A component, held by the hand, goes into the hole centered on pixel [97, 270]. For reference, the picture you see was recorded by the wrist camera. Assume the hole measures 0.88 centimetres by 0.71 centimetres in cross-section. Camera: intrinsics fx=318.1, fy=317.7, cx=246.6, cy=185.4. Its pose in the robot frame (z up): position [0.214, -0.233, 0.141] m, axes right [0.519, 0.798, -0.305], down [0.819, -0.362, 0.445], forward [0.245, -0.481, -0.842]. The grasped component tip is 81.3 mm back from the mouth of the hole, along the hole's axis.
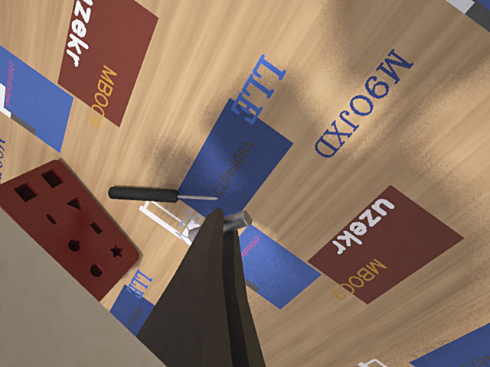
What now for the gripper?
Tilt the component's tail end 5.4° up in the image, pivoting on its leading end. Roll it 3.3° clockwise, as seen from its tail end. Move the component 7 mm up in the image and 6 mm towards the camera. Then push it straight in.
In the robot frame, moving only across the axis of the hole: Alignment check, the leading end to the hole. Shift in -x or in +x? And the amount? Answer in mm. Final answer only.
9 mm -x
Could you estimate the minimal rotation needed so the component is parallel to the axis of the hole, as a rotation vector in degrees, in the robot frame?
[-3, 0, 5]
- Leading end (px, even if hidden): (192, 236)
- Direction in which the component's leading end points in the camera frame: [-0.80, 0.32, 0.51]
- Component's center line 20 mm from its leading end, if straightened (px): (219, 223)
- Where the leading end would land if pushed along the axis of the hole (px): (109, 276)
